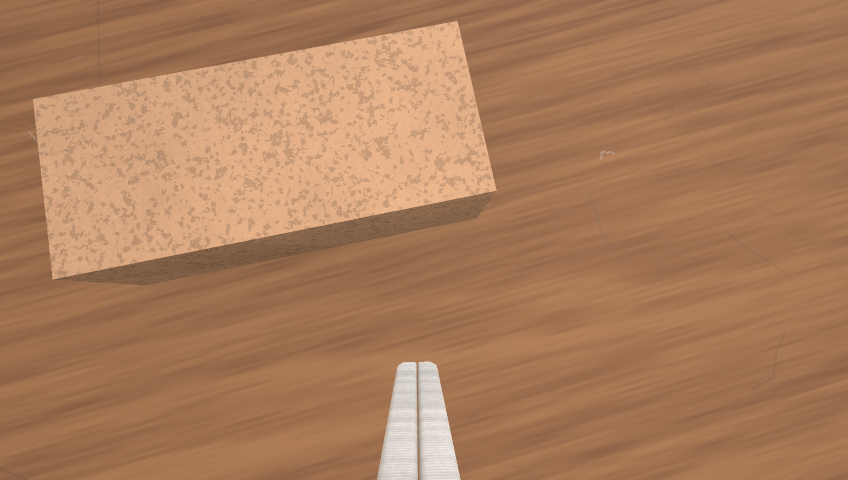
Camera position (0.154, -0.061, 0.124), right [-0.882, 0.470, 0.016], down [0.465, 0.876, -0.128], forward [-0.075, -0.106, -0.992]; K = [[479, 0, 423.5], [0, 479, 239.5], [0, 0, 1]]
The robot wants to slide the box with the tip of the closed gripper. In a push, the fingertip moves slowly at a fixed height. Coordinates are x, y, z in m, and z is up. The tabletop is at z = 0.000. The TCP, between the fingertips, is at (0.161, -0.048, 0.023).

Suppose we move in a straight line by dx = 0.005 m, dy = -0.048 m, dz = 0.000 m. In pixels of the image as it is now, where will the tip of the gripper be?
(291, 185)

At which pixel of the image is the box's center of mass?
(285, 166)

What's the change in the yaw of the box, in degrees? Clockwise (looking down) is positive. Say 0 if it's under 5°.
0
